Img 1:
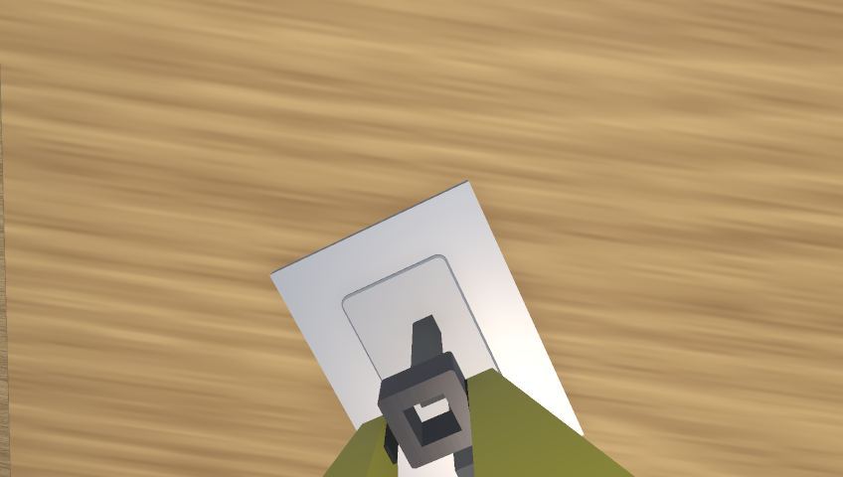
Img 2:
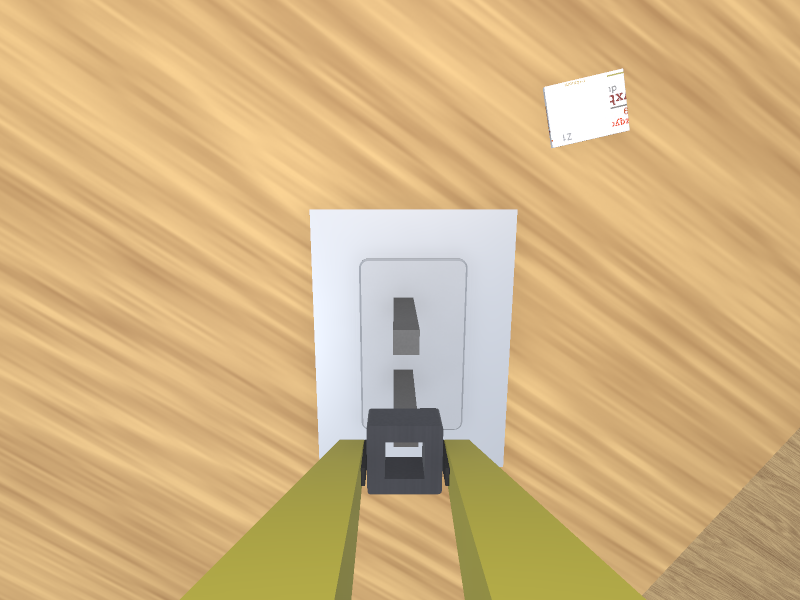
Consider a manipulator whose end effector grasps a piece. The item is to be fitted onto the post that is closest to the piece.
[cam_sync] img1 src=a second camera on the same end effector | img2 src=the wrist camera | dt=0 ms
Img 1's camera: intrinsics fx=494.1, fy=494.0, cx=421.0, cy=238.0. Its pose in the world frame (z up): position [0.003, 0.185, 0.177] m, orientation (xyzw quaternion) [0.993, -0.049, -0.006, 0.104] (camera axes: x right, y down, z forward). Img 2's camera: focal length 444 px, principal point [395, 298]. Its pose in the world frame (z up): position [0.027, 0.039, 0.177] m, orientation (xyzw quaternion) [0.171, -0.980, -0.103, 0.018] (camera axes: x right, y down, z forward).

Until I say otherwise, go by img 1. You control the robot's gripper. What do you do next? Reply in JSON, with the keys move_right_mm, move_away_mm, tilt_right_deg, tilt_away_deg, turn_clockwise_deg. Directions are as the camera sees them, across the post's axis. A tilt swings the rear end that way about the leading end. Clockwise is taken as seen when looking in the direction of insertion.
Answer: {"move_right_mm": -0.9, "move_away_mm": 0.0, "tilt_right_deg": 0, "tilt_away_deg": 0, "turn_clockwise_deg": 0}

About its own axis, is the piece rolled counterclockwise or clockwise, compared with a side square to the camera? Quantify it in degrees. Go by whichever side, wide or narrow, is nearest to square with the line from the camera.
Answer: Counterclockwise, 24 degrees
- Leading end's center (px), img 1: [431, 397]
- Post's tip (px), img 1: [428, 391]
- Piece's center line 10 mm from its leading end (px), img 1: [432, 416]
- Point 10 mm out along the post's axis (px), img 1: [429, 409]
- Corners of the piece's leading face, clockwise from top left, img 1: [379, 380], [450, 349], [483, 414], [413, 443]
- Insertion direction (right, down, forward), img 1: [0.00, -0.21, 0.98]
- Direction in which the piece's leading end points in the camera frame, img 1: [0.00, -0.21, 0.98]
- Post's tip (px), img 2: [405, 435]
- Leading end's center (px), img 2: [403, 440]
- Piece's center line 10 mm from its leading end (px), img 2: [404, 457]
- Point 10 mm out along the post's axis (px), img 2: [406, 451]
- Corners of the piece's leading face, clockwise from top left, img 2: [368, 407], [439, 407], [437, 471], [369, 471]
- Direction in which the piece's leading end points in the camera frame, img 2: [-0.01, -0.21, 0.98]
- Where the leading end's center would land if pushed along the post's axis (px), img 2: [403, 434]
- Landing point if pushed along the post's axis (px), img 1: [431, 391]

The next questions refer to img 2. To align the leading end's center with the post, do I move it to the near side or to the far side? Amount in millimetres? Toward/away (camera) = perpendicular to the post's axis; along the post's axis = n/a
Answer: Far side, 0.4 mm
